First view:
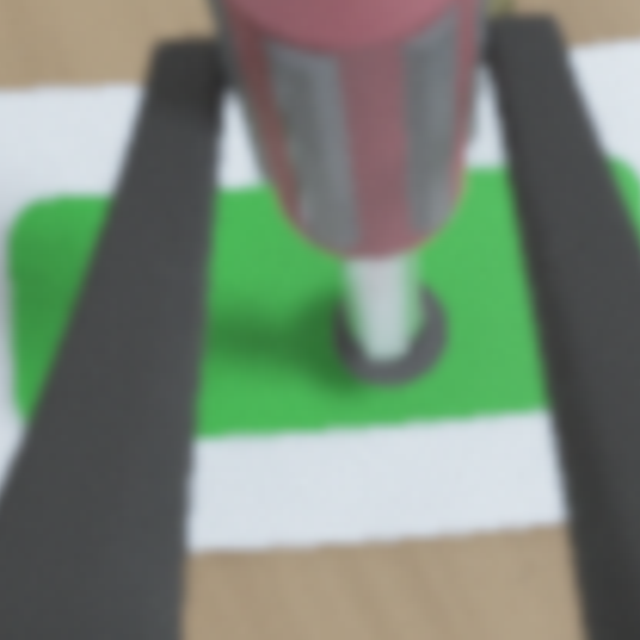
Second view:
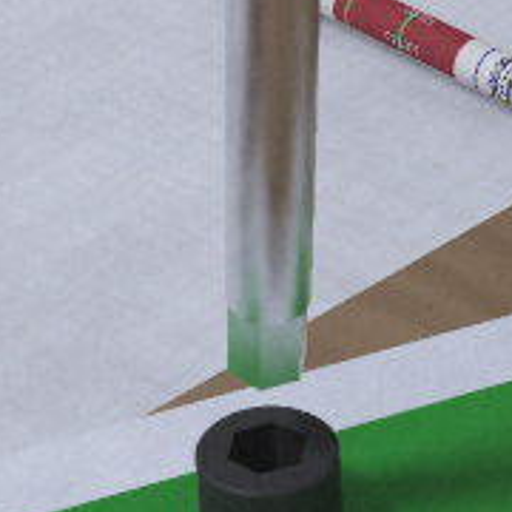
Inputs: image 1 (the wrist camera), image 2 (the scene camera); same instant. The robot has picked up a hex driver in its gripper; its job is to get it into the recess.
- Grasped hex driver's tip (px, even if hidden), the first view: (385, 328)
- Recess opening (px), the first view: (390, 330)
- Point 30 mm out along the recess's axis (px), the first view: (388, 322)
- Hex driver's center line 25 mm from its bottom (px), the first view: (380, 284)
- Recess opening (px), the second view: (267, 447)
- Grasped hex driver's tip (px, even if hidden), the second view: (267, 364)
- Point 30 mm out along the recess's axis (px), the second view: (251, 209)
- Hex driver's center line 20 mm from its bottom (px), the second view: (269, 221)
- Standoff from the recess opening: 10.7 mm
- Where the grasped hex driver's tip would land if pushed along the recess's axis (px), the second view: (272, 446)
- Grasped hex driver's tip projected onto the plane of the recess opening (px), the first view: (386, 331)
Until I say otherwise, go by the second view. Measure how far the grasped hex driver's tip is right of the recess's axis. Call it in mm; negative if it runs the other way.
0.6
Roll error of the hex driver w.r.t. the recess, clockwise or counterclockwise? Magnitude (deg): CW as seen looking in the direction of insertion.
1° clockwise
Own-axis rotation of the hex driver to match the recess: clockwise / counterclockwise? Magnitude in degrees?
1° counterclockwise
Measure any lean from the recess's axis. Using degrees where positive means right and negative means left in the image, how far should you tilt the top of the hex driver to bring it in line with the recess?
-3°
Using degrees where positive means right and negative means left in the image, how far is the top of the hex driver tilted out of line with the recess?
3°
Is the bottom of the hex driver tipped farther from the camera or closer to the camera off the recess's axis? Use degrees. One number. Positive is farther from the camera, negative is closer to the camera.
9
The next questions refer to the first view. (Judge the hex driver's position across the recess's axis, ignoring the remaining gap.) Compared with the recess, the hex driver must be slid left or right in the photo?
Right
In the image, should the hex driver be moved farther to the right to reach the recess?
Yes
